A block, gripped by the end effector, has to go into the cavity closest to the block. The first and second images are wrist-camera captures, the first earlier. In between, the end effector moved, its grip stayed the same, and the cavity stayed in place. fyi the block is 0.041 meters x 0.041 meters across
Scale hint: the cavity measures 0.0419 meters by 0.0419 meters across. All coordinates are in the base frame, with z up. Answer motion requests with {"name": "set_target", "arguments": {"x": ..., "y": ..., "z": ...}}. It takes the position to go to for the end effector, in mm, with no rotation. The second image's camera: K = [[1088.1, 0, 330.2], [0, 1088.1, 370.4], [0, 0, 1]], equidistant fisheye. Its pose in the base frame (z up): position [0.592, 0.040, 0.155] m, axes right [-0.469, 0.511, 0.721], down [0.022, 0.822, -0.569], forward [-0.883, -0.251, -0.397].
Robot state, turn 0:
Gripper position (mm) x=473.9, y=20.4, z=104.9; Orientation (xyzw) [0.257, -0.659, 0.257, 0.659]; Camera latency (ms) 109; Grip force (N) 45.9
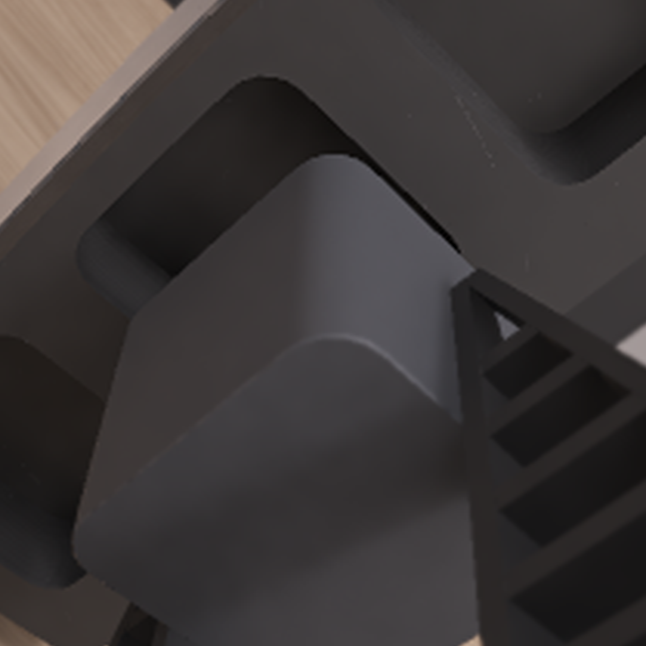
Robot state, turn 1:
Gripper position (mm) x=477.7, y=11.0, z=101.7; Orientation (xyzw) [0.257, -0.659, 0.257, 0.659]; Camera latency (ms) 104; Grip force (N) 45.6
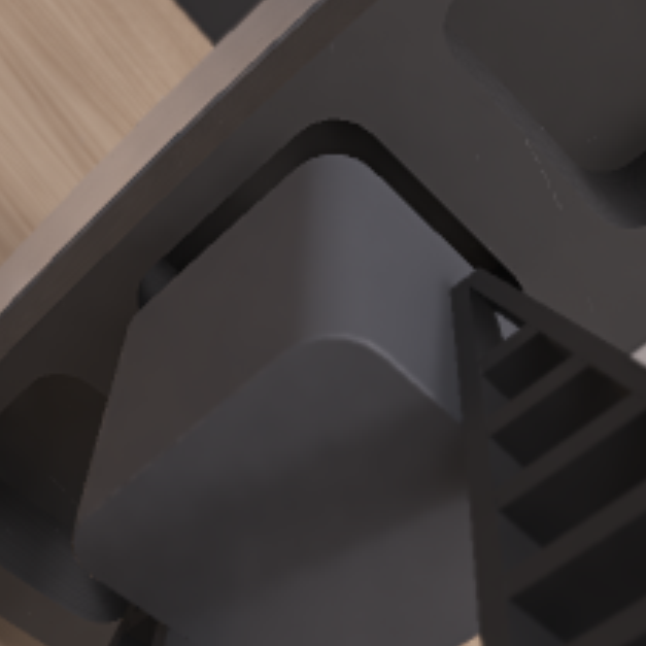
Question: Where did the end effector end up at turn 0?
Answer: x=473.9, y=20.4, z=104.9

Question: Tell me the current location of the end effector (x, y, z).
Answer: x=477.7, y=11.0, z=101.7

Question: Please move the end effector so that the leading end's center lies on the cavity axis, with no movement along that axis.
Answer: {"name": "set_target", "arguments": {"x": 477.5, "y": 11.2, "z": 101.7}}
